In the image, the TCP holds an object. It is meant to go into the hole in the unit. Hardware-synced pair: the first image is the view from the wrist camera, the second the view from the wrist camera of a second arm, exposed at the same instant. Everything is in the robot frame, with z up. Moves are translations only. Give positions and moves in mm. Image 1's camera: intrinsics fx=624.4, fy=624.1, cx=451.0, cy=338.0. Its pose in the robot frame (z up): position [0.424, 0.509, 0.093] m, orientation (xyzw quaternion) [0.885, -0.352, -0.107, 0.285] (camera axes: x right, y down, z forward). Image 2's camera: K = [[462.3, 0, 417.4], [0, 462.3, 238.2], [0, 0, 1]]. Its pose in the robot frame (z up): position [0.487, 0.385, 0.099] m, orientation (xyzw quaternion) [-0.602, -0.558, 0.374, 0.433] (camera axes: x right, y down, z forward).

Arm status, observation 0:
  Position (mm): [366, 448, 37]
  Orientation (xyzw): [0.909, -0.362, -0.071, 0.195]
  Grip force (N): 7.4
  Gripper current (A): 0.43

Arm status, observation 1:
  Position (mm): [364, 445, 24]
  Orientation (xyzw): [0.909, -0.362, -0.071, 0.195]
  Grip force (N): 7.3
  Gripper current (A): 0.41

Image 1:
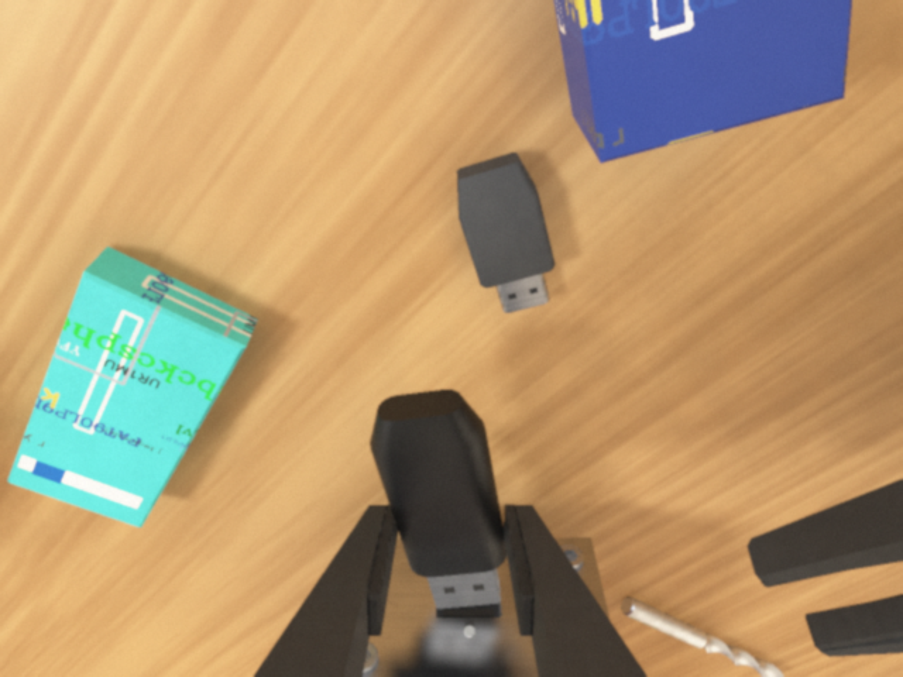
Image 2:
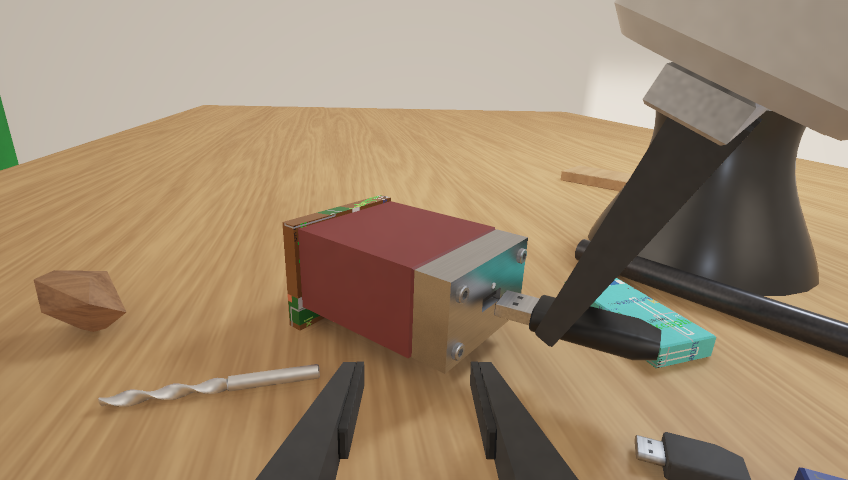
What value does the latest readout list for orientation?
[0.909, -0.362, -0.071, 0.195]

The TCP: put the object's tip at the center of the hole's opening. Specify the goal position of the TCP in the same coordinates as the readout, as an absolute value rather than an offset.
[362, 443, 24]
